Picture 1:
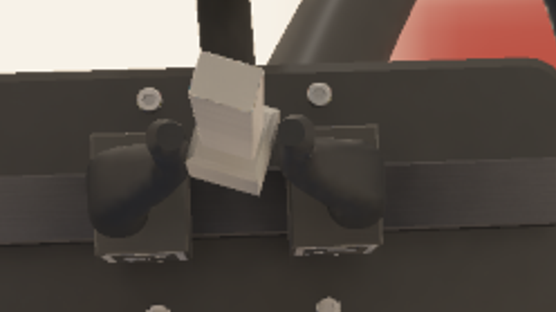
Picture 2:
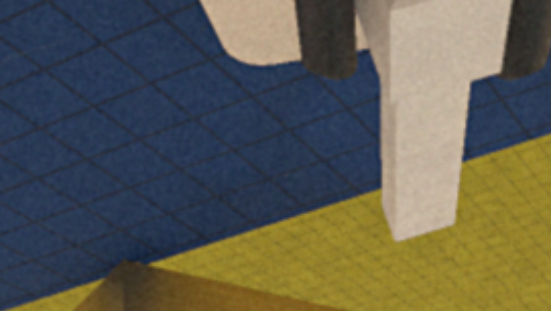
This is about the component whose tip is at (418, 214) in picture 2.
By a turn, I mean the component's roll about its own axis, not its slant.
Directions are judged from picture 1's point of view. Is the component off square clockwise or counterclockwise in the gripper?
clockwise
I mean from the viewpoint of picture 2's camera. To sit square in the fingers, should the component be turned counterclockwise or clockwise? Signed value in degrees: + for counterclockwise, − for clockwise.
-18
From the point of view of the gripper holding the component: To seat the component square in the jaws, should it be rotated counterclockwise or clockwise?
clockwise
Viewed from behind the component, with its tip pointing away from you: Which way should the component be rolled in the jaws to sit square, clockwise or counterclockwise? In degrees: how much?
clockwise, 18°
